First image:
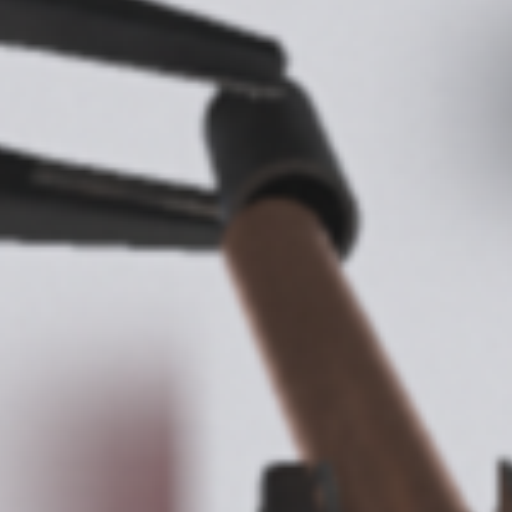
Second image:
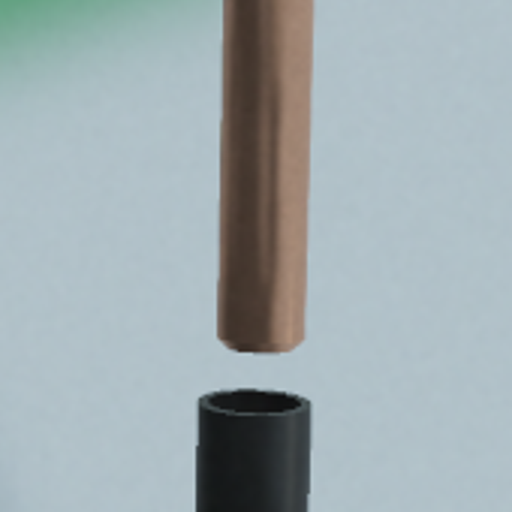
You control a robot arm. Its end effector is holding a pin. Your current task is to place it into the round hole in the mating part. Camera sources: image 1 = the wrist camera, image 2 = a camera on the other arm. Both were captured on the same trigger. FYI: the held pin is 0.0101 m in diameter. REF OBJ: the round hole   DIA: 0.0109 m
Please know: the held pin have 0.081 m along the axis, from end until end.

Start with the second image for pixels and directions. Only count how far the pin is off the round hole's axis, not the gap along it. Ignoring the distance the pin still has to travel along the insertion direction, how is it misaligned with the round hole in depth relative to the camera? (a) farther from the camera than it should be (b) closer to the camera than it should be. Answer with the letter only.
b
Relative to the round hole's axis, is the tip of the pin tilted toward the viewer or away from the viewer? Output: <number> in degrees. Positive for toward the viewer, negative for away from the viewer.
4
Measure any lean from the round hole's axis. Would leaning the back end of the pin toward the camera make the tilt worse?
No
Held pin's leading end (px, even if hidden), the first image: (271, 244)
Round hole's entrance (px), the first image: (293, 224)
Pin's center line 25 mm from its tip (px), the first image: (320, 351)
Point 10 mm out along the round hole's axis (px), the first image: (305, 259)
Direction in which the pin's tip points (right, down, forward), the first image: [-0.11, -0.27, 0.96]
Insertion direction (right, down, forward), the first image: [-0.05, -0.26, 0.97]
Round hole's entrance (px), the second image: (254, 402)
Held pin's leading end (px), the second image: (260, 349)
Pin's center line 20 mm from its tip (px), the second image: (264, 172)
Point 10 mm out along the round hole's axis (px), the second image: (256, 318)
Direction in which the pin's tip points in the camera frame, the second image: [-0.01, 0.99, 0.12]
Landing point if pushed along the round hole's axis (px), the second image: (258, 408)
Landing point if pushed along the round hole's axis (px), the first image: (263, 220)
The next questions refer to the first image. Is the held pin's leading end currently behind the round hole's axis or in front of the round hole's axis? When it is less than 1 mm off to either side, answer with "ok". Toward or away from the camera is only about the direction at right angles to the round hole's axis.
In front
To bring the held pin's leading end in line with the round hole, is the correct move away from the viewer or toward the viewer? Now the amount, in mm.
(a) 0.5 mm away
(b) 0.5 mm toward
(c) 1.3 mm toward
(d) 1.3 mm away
d
